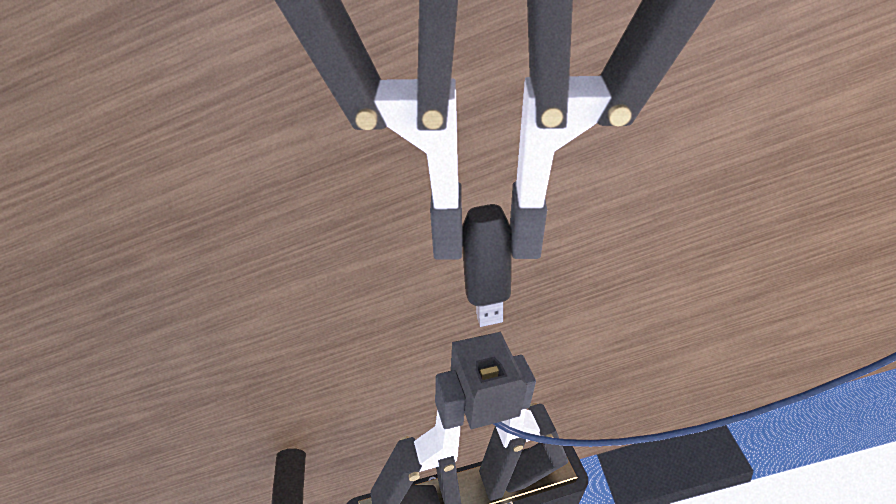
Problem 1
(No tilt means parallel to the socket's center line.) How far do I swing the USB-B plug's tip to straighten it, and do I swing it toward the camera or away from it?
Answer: 2°, toward the camera

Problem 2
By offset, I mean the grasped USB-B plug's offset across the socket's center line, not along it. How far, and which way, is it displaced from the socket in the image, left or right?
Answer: 2.8 mm left

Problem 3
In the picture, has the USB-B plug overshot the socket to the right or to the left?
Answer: It has overshot to the left.

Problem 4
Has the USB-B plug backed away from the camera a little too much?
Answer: Yes

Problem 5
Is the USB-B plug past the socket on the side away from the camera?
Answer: Yes

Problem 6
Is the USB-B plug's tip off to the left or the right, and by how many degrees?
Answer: The right, 6°

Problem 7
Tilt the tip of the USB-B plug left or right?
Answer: Left

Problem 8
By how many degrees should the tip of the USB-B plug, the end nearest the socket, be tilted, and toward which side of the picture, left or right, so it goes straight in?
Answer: 6° to the left
